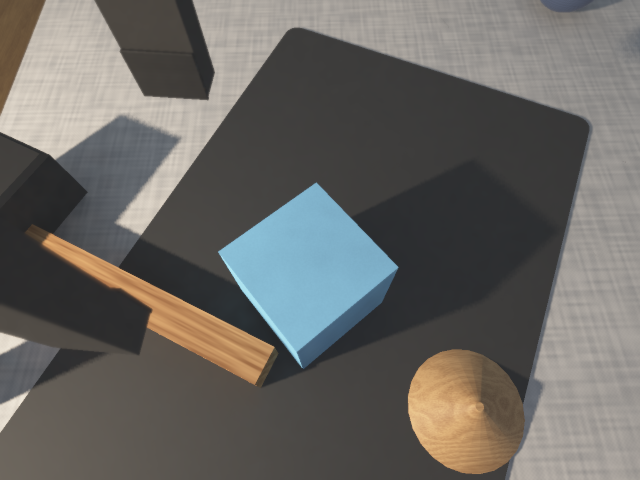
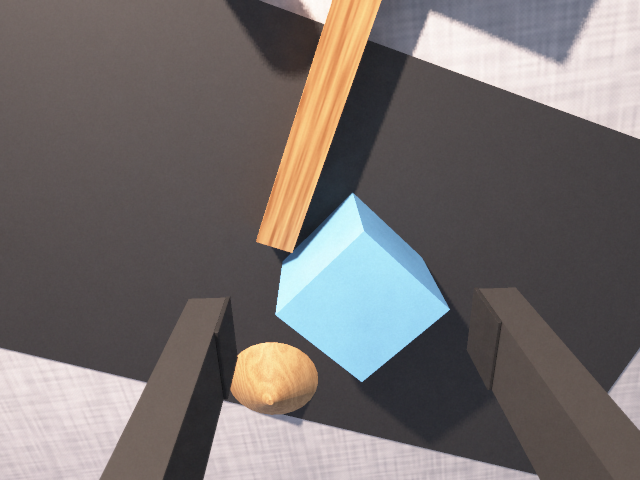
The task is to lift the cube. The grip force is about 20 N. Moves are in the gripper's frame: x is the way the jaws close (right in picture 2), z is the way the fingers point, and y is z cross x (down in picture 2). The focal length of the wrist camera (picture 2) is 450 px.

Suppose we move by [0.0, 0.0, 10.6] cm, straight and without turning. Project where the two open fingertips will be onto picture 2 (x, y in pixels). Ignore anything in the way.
[265, 214] and [405, 209]

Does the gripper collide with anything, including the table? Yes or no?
No
